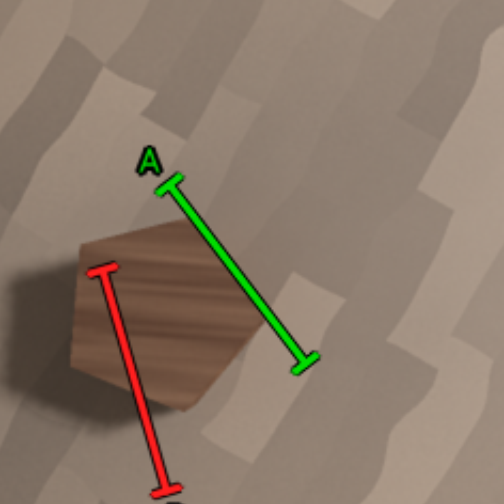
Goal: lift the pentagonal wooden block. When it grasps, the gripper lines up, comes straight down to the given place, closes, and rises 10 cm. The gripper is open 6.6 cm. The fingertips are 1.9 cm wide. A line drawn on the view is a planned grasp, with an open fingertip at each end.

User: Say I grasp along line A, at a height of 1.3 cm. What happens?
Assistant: It's held firmly, and lifts cleanly.
